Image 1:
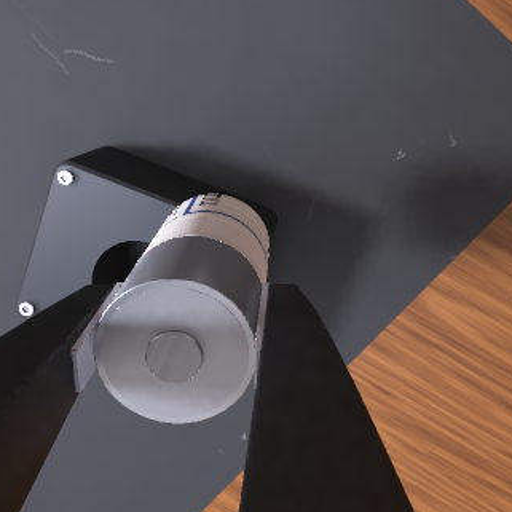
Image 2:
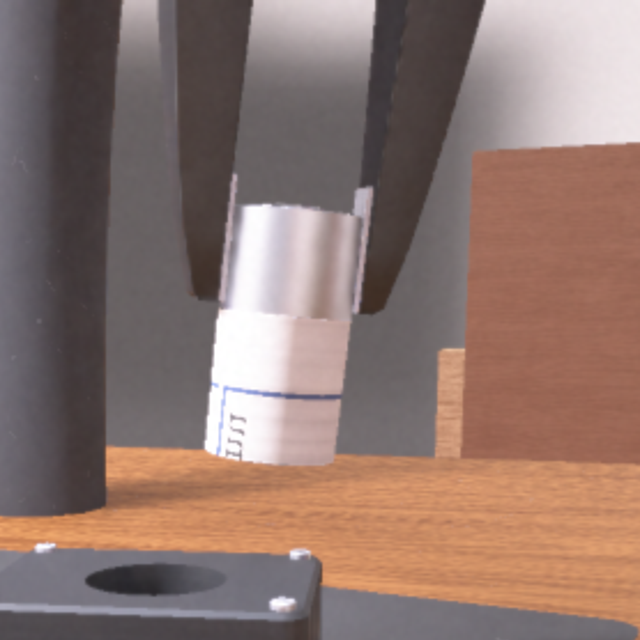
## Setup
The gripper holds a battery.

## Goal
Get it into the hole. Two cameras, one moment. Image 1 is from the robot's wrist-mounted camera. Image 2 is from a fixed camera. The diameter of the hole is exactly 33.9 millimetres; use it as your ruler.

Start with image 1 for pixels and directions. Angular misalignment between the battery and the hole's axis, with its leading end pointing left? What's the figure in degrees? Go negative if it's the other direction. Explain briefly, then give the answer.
Leading end at [215, 245]
50 mm back along its center line: [185, 327]
If it were straight, that would be at [164, 317]
The difference has a component of 20.1 px right
At about 4.48 px/mm, that's 20.1 / 4.48 = 4.5 mm
Its rear end leans asin(4.5 / 50) = 5° that way, so its leading end points left
Answer: 5

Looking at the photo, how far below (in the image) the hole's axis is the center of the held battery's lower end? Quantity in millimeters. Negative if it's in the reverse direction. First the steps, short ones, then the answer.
Leading end at [215, 245], hole at [138, 286]
Gap along the axis ≈ 25.5 mm
Pushed straight in, it lands at [231, 222]
Its miss has a component of 65.3 px toward the top of the picture
Scale that way ≈ 2.72 px/mm
Offset = 65.3 / 2.72 = 24.0 mm
Answer: -24.0

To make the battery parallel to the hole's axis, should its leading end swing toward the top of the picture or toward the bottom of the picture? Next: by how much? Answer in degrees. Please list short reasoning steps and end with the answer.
Leading end at [215, 245]
50 mm back along its center line: [185, 327]
If it were straight, that would be at [164, 317]
The difference has a component of 10.5 px toward the bottom of the picture
At about 4.22 px/mm, that's 10.5 / 4.22 = 2.5 mm
Its rear end leans asin(2.5 / 50) = 3° that way, so its leading end points toward the top of the picture
Answer: 3° down

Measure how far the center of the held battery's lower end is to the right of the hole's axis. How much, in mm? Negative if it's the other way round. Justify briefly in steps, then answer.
Leading end at [215, 245], hole at [138, 286]
Gap along the axis ≈ 25.5 mm
Pushed straight in, it lands at [231, 222]
Its miss has a component of 97.0 px right
Scale that way ≈ 2.81 px/mm
Offset = 97.0 / 2.81 = 34.5 mm
Answer: 34.5
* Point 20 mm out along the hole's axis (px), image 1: [116, 309]
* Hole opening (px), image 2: [156, 578]
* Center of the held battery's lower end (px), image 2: [269, 455]
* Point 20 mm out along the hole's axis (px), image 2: [154, 495]
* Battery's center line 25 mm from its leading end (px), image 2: [280, 358]
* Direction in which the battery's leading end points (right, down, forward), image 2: [-0.09, 0.97, 0.23]
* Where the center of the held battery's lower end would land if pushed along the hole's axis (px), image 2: [268, 551]

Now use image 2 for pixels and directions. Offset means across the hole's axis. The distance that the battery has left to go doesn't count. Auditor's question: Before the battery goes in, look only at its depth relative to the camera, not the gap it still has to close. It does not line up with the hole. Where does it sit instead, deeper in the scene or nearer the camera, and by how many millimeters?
Deeper in the scene, 31.3 mm

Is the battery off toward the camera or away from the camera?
away from the camera
